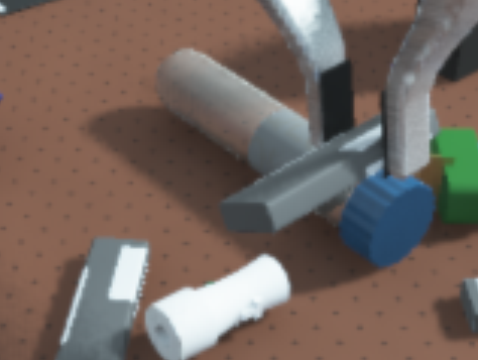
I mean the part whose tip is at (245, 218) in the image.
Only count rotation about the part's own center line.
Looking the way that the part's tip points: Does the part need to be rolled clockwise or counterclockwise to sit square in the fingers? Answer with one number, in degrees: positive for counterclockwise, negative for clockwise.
18
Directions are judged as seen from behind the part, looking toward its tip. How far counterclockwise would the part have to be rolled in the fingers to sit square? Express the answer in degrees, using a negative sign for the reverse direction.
18
